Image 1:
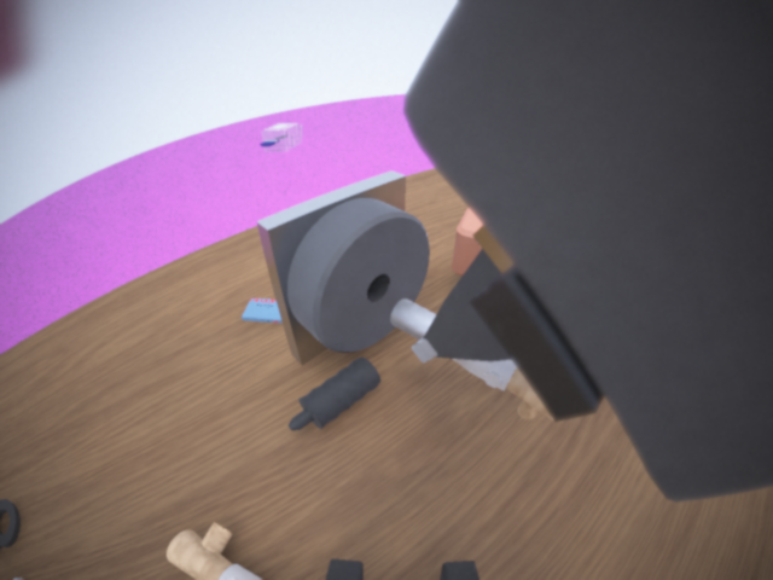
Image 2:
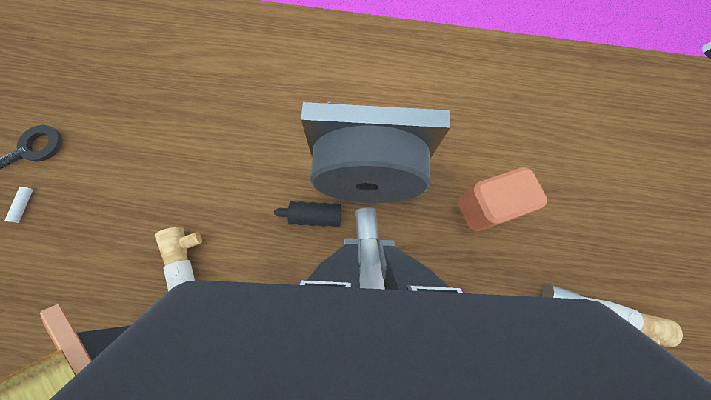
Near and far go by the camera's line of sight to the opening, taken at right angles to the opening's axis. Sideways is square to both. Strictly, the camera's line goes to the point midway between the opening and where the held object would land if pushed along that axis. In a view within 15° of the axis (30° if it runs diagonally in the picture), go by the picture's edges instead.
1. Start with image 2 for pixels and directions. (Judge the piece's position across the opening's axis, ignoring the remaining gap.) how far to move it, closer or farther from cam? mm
closer, 4.6 mm
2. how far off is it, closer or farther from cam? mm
farther, 4.6 mm
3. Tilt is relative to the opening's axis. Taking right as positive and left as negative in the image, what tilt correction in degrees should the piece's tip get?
7°
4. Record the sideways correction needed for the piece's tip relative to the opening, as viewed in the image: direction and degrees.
Right, 7°
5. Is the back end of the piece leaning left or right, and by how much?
Right, 7°
